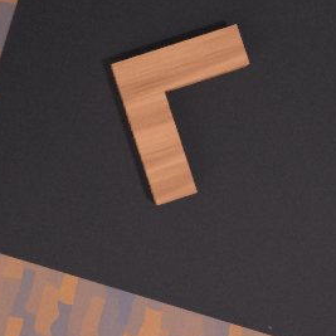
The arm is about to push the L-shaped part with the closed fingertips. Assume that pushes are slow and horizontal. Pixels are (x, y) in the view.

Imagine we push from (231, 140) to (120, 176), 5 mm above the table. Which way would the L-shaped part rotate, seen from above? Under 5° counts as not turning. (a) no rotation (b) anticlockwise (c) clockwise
c
